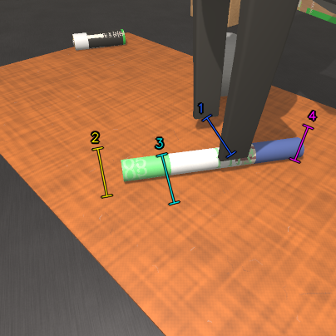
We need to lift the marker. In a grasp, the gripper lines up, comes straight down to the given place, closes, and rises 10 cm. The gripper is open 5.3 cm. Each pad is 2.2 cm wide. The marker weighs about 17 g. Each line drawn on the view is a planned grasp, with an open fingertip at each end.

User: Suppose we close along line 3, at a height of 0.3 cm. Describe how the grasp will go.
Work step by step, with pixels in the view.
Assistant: Open fingertips: [161, 154] and [174, 203]
Way in: clear.
The fingers overlap it by 1.3 cm from their tips.
Width at the pads: 1.7 cm
Once gripped, the pads press on it head-on.
Weight: about 17 g
Center of mass: [215, 158], 3.8 cm horizontally from the middle of where it's gripped
The pads can hold that.
Answer: It's held firmly, and lifts cleanly.
